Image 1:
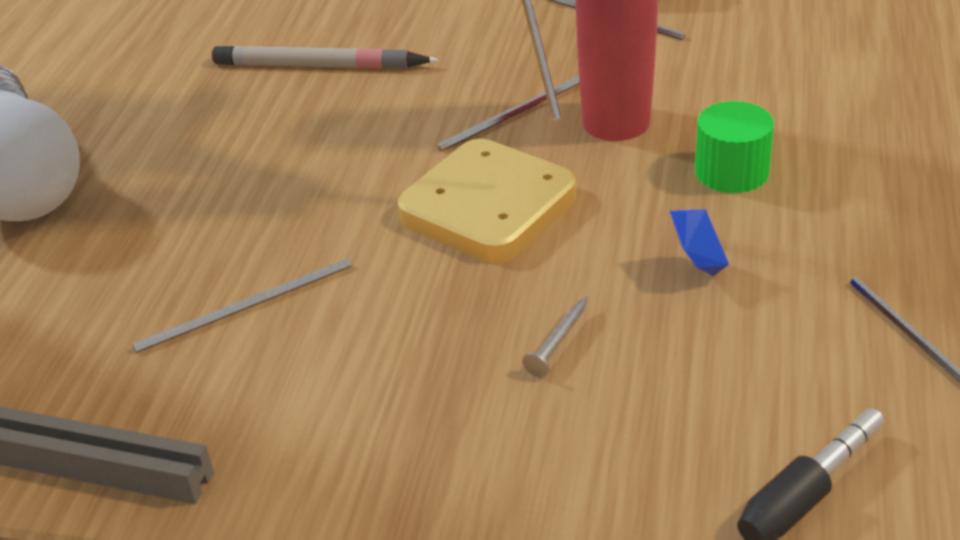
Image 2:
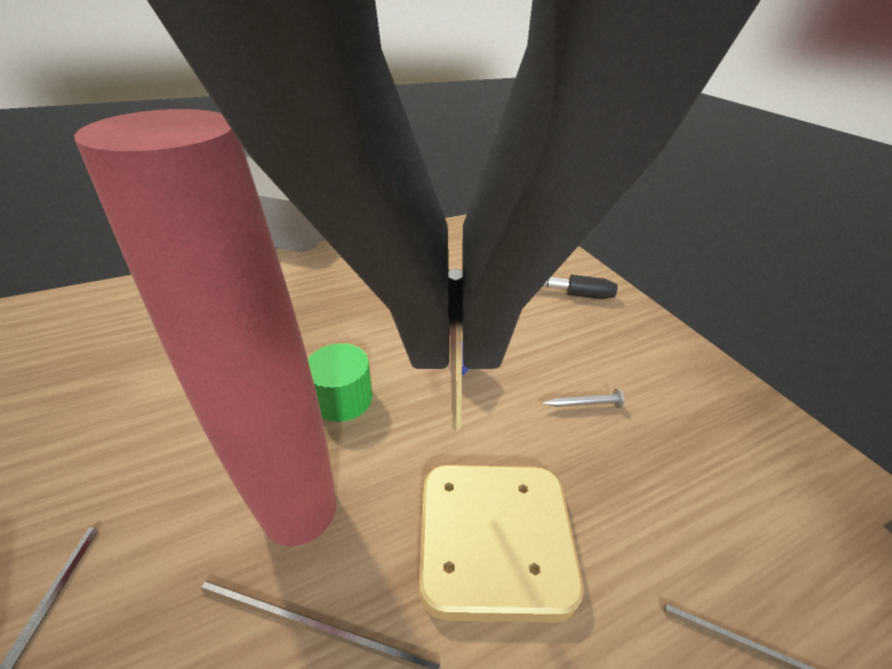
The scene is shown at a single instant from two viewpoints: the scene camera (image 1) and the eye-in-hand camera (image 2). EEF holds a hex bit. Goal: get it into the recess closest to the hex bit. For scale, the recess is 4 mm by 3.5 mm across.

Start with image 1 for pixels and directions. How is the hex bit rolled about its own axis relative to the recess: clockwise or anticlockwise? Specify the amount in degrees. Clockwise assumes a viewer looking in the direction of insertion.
Unclear from this view: somewhere between 13.0 degrees clockwise and 18.0 degrees anticlockwise. A closer look or another angle would help.

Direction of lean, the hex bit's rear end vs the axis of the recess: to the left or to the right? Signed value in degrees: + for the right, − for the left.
-11.9

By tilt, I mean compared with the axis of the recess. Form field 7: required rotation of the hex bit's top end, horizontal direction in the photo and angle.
Right, 11.9°

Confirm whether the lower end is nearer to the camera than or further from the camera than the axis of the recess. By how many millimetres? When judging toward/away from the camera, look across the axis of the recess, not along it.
4.5 mm nearer

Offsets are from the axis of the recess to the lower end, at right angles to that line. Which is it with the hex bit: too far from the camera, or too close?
Too close to the camera, 4.5 mm.

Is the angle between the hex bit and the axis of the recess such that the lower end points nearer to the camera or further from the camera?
Nearer

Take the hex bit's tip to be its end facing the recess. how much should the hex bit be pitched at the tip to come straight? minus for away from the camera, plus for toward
-12.6°
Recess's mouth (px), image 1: (547, 177)
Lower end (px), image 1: (556, 118)
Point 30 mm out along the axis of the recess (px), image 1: (544, 105)
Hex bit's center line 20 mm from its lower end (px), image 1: (542, 63)
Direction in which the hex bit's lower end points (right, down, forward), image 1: [0.26, 0.86, 0.43]
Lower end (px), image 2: (456, 426)
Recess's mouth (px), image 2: (449, 487)
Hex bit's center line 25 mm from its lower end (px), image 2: (456, 394)
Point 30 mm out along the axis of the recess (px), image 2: (452, 436)
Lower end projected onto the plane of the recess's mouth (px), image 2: (452, 472)
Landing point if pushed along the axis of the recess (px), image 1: (558, 184)
